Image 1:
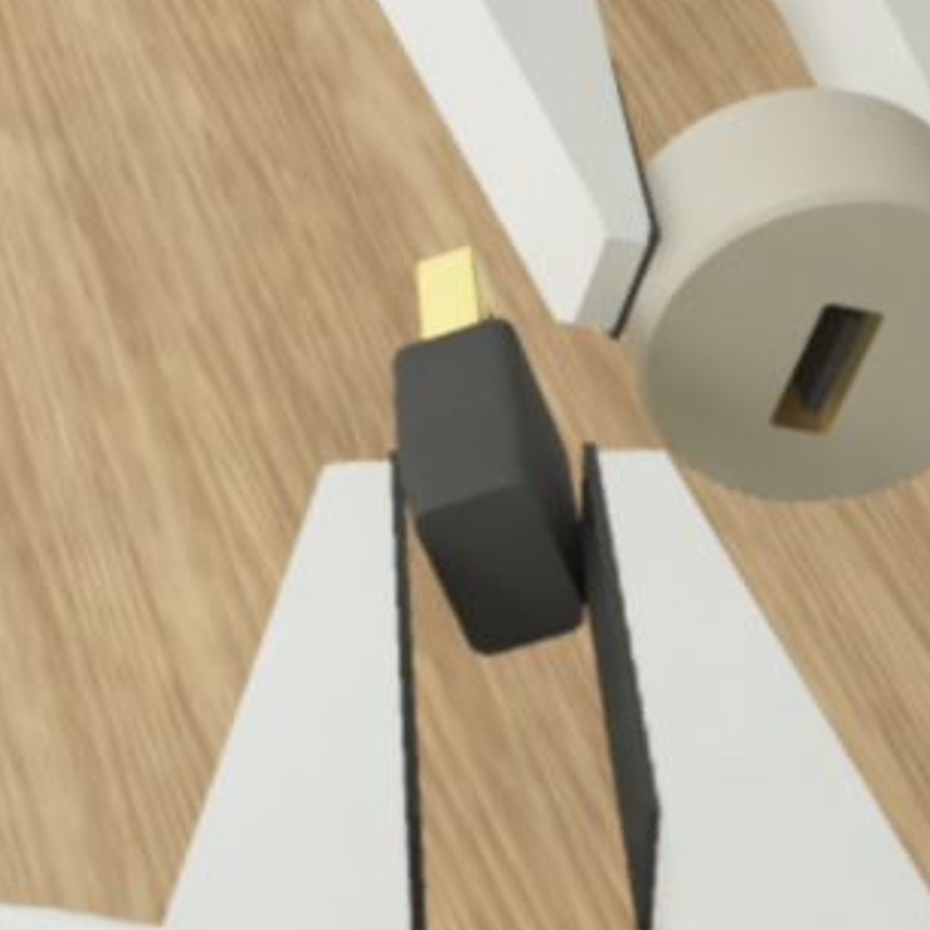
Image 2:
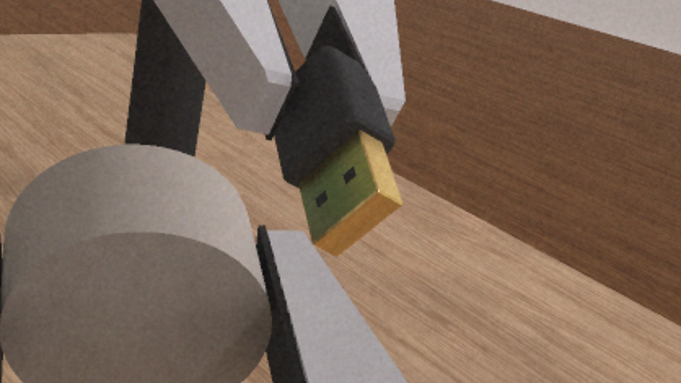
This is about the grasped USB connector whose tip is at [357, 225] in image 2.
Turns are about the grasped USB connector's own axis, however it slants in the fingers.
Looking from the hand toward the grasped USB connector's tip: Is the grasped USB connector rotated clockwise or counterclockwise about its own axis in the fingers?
Counterclockwise
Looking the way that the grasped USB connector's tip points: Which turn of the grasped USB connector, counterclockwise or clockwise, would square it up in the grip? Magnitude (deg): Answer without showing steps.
Clockwise, 19°
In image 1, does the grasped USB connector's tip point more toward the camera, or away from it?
Away
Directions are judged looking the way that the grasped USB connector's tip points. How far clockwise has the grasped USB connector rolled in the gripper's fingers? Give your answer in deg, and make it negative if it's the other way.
-19
